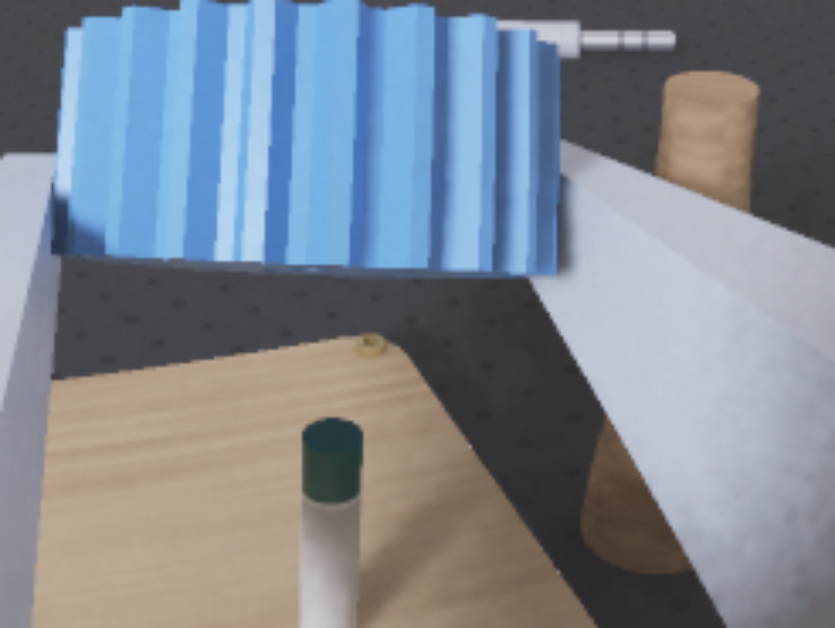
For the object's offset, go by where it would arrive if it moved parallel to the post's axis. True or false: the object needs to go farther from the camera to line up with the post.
True

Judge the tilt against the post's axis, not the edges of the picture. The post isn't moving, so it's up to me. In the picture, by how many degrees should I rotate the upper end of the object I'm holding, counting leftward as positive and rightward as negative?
3°

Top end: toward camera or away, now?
away

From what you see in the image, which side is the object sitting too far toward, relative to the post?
The left
